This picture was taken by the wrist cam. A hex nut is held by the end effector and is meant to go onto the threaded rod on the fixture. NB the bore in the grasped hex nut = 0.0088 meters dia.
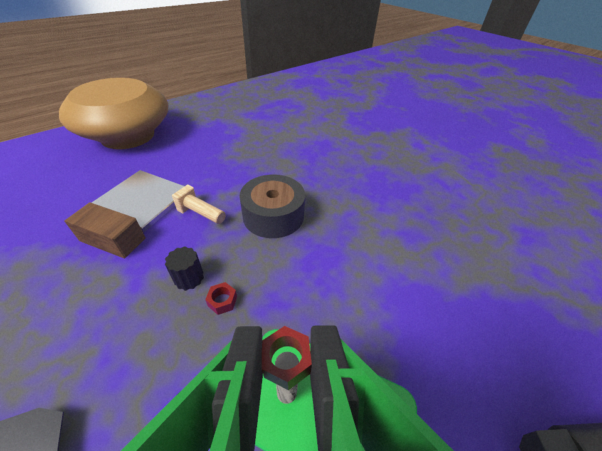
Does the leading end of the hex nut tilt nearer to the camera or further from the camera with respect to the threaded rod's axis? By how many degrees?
1 degree nearer

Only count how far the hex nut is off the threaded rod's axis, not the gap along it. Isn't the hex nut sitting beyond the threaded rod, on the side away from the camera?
No

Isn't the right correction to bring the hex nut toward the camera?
No

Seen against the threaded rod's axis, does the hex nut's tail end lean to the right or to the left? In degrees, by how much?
2 degrees left

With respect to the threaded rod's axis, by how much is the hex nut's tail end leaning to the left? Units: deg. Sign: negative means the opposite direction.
+2

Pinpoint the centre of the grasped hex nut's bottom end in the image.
(286, 361)

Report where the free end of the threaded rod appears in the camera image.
(287, 363)

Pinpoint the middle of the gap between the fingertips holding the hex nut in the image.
(286, 351)

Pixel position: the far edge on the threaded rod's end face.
(287, 351)

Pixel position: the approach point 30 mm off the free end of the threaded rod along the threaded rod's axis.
(287, 319)

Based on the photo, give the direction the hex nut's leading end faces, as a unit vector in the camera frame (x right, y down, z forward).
[0.00, 0.71, 0.71]

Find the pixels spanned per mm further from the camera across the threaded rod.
3.3

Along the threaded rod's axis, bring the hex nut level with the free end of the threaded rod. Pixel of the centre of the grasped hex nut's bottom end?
(286, 375)

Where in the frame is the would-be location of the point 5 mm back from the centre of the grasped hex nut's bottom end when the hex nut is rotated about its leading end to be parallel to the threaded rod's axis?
(287, 355)
